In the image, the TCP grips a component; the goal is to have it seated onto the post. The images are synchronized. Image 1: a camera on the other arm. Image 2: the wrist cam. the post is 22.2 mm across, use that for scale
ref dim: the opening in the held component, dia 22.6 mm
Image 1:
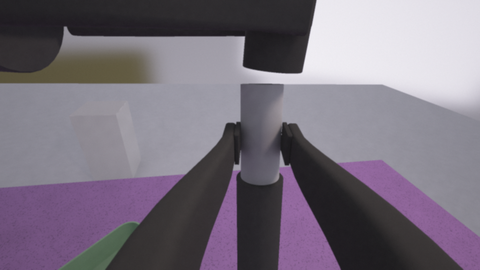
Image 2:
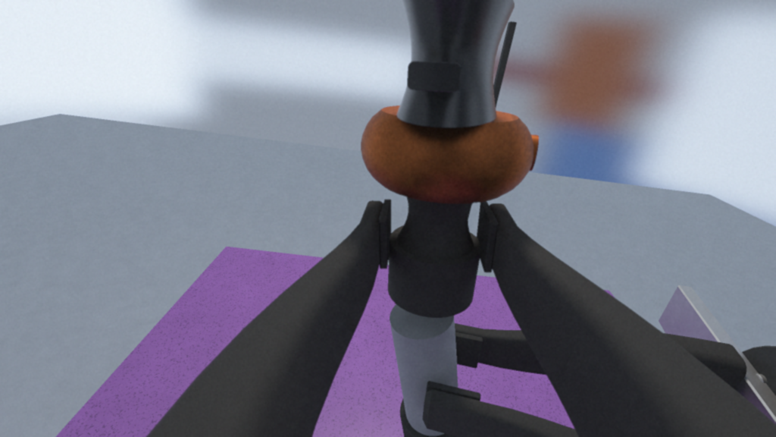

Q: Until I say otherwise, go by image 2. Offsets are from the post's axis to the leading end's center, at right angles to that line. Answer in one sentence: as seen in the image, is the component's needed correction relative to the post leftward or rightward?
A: Its needed correction is leftward.
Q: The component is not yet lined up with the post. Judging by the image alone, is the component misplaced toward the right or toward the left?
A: Toward the right
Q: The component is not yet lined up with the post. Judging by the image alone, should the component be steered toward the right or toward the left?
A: Toward the left
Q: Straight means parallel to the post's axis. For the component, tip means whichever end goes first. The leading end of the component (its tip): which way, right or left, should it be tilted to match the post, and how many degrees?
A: Right, 10°
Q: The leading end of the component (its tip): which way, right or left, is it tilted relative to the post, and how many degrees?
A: Left, 10°
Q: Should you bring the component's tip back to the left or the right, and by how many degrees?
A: The right, 10°
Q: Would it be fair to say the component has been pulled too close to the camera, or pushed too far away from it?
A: pushed
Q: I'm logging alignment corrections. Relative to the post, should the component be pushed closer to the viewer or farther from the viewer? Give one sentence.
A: It should be pushed closer to the viewer.
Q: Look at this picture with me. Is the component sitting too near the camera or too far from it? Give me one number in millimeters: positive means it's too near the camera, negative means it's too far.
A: -3.8 mm
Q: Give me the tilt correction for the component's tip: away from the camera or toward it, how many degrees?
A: Away from the camera, 3°
